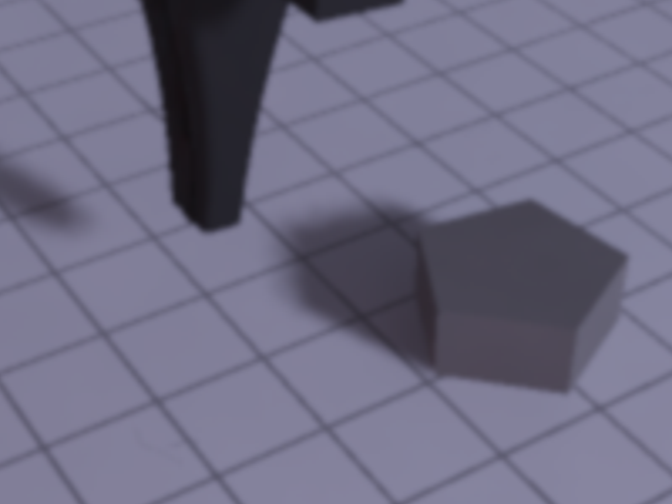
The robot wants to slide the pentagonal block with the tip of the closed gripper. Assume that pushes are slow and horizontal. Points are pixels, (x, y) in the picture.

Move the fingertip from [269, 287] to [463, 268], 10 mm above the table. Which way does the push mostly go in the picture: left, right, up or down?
right

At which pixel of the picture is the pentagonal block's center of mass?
[515, 294]

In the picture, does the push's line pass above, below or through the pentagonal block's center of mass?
Above it

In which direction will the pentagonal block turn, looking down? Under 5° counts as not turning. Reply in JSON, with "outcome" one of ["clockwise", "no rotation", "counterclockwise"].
{"outcome": "clockwise"}
